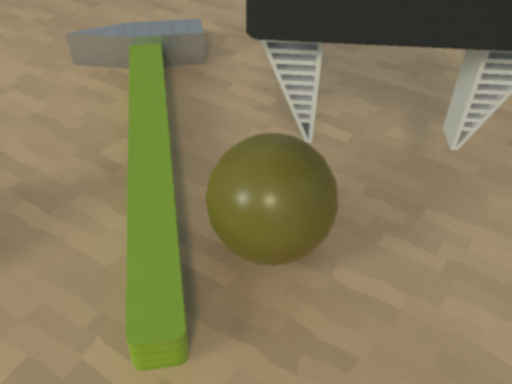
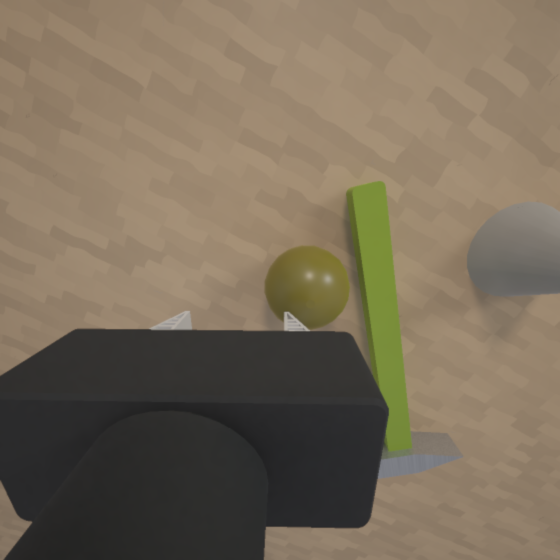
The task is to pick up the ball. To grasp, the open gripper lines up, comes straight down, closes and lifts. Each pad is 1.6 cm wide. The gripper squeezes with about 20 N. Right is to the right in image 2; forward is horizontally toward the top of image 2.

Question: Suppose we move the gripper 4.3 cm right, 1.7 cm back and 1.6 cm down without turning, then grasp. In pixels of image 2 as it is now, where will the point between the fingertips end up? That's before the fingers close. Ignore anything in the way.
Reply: (305, 335)

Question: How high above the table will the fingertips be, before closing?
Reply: 4.1 cm

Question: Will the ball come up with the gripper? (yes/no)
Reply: no
